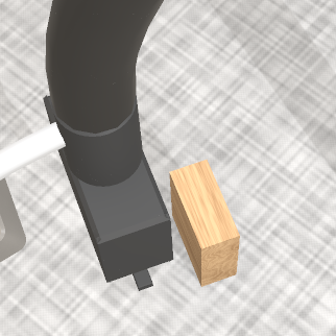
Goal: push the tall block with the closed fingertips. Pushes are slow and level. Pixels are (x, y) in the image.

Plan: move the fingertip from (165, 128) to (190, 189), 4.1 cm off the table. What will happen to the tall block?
It slides along with almost no turn.
